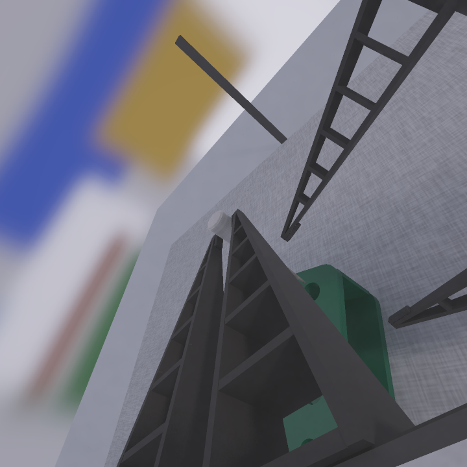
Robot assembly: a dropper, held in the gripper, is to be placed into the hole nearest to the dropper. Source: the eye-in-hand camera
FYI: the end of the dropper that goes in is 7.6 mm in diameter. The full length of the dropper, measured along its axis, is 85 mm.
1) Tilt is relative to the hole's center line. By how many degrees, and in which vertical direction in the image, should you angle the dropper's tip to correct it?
2° up
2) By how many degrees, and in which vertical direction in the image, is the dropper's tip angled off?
2° down
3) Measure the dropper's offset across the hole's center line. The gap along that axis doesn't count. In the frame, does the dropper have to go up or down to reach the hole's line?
It has to go down in the frame.
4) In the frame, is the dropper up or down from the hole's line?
It's up from the line in the frame.
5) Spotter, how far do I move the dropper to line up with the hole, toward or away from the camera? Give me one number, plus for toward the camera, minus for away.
+7.7 mm
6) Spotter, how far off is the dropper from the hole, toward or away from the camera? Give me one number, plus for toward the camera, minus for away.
-7.7 mm
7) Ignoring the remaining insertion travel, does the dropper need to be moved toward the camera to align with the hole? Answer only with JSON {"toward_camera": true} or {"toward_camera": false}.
{"toward_camera": true}
